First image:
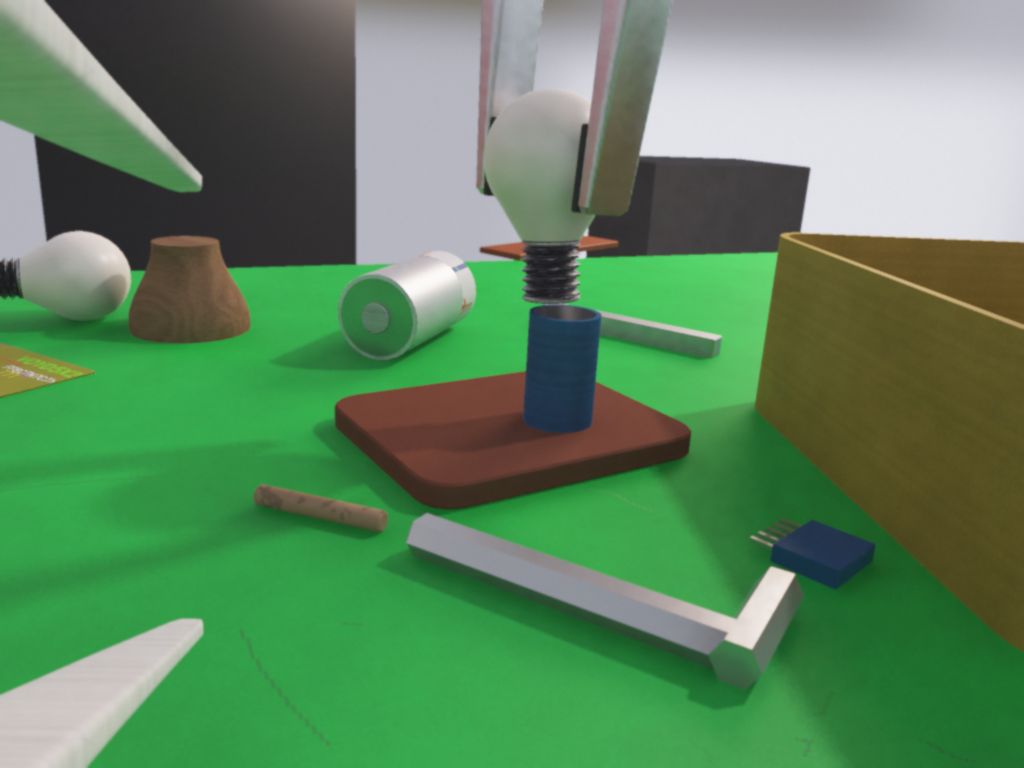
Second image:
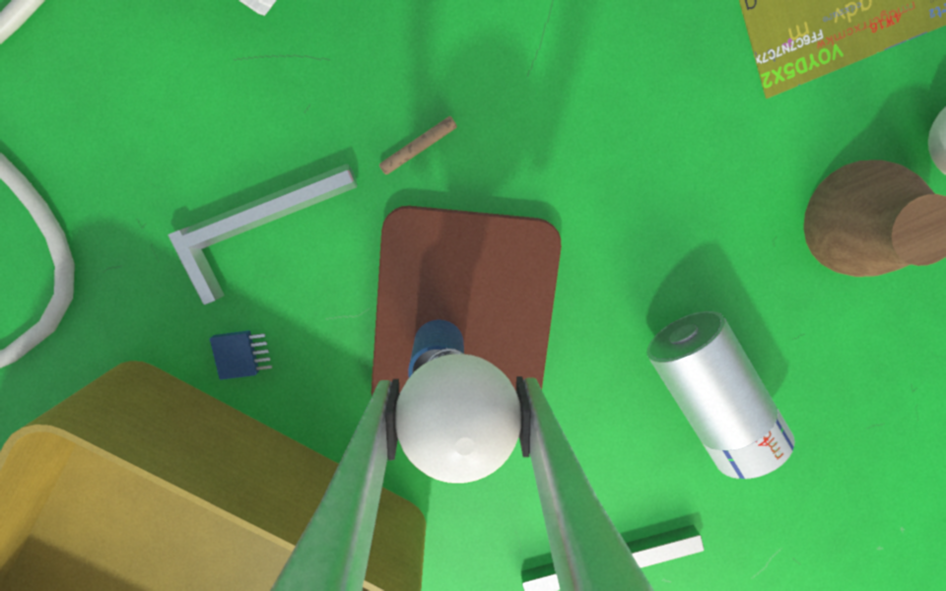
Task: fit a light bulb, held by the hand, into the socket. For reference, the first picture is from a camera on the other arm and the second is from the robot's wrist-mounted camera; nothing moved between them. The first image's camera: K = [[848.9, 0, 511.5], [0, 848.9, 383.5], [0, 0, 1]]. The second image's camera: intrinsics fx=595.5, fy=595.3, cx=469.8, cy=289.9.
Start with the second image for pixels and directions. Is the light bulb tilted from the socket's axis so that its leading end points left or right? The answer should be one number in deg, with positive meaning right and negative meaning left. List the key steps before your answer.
Leading end at [448, 370]
50 mm back along its center line: [462, 435]
If it were straight, that would be at [446, 438]
The difference has a component of 16.1 px right
At about 3.68 px/mm, that's 16.1 / 3.68 = 4.4 mm
Its back end leans asin(4.4 / 50) = 5° that way, so its leading end points left
So: -5

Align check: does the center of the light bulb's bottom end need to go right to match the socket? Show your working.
Leading end at [448, 370], socket at [436, 372]
Gap along the axis ≈ 3.1 mm
Pushed straight in, it lands at [448, 367]
Its miss has a component of 11.2 px right
Scale that way ≈ 2.79 px/mm
Offset = 11.2 / 2.79 = 4.0 mm
So: No

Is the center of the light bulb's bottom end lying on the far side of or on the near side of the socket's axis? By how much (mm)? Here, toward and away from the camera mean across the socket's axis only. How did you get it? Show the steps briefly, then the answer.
The second image: leading end at [448, 370], socket at [436, 372]
The first image: leading end at [550, 299], socket at [565, 312]
Let g be the gap along the axis, d the offset away from the second image's camera, and s the offset to the right in the second image
s ≈ 4.0 mm
In the second image it looks -1.1 mm out along the axis: 0.37 g + 0.93 d - 0.02 s = -1.1
In the first image it looks 3.4 mm out along the axis: 0.97 g + 0.14 d + 0.18 s = 3.4
Solving: g = 3.1 mm, d = -2.3 mm
So: Near side, 2.3 mm
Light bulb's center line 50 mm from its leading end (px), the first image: [550, 114]
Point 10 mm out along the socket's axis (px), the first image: [567, 277]
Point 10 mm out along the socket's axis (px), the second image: [435, 383]
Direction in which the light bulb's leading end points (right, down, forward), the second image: [-0.11, -0.22, 0.97]
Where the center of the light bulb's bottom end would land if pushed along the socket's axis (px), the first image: [550, 310]

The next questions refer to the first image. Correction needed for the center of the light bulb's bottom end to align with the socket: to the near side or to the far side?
Near side

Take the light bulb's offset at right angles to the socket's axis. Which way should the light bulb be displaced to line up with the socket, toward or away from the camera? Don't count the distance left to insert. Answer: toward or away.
toward

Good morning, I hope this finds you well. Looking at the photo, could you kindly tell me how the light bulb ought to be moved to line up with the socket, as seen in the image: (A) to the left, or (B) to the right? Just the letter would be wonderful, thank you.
B

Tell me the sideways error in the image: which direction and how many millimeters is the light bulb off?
Left, 4.3 mm
